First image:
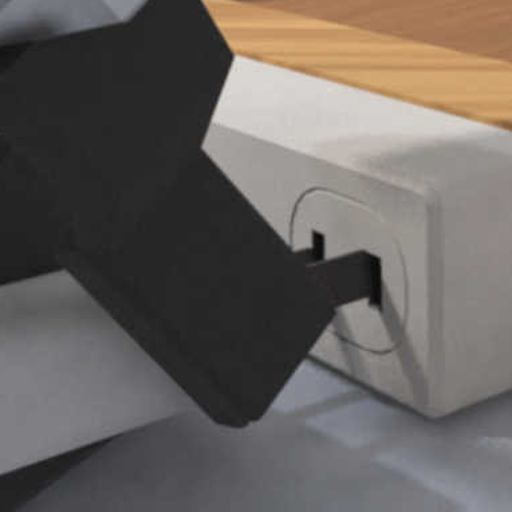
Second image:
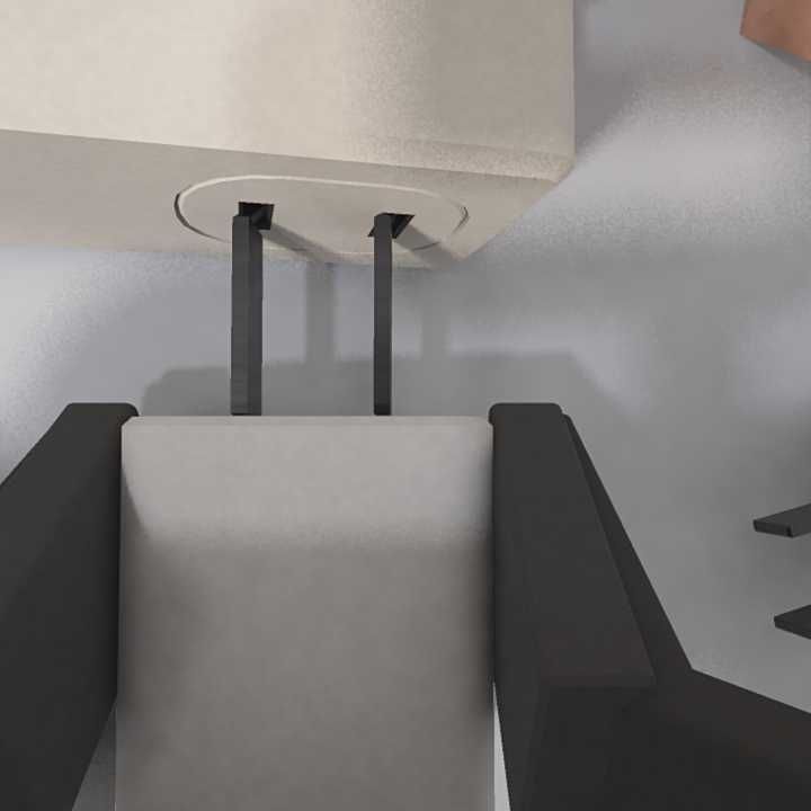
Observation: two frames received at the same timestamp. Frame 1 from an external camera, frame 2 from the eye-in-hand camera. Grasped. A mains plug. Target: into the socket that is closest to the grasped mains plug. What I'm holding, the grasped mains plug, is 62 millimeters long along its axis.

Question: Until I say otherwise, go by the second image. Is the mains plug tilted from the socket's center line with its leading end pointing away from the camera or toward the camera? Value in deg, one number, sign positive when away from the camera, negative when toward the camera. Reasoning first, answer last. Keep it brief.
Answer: Leading end at [315, 223]
50 mm back along its center line: [312, 765]
If it were straight, that would be at [313, 766]
The difference has a component of 1.3 px away from the camera
At about 5.06 px/mm, that's 1.3 / 5.06 = 0.3 mm
Its rear end leans asin(0.3 / 50) = 0° that way
So: 0
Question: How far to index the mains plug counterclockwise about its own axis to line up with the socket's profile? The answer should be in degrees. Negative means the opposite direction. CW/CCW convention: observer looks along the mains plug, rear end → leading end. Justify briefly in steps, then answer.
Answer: Across its leading end, its midline runs from [240, 223] to [391, 223]
Matched to the socket, that would run from [238, 218] to [389, 228]
So it's rolled about 14° counterclockwise
So: -14
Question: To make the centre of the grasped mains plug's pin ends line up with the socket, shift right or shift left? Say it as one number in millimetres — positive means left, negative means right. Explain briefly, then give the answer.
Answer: Leading end at [315, 223], socket at [324, 221]
Gap along the axis ≈ 0.2 mm
Pushed straight in, it lands at [316, 221]
Its miss has a component of 8.2 px left
Scale that way ≈ 10.7 px/mm
Offset = 8.2 / 10.7 = 0.8 mm
So: -0.8
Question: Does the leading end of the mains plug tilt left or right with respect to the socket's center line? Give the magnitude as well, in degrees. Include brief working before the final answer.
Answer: Leading end at [315, 223]
50 mm back along its center line: [312, 765]
If it were straight, that would be at [313, 766]
The difference has a component of 0.5 px left
At about 11.11 px/mm, that's 0.5 / 11.11 = 0.0 mm
Its rear end leans asin(0.0 / 50) = 0° that way
So: 0°
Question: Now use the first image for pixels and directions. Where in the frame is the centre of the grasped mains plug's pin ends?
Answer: [341, 270]
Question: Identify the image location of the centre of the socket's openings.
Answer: [346, 270]
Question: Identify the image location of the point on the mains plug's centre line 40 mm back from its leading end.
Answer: [82, 347]
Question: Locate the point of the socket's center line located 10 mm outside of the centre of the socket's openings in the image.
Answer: [287, 287]
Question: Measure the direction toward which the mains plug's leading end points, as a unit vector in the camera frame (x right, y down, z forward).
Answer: [0.78, -0.14, 0.61]
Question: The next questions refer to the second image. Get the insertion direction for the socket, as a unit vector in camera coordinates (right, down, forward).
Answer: [0.00, -1.00, 0.05]
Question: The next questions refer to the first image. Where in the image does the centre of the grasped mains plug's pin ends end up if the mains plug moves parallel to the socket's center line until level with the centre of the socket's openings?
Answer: [342, 269]
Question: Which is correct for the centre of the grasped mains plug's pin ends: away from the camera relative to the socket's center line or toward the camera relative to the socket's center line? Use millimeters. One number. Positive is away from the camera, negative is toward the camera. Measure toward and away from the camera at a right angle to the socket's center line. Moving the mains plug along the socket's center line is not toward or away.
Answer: 0.8
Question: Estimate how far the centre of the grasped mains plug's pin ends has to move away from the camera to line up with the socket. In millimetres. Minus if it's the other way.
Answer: -0.8
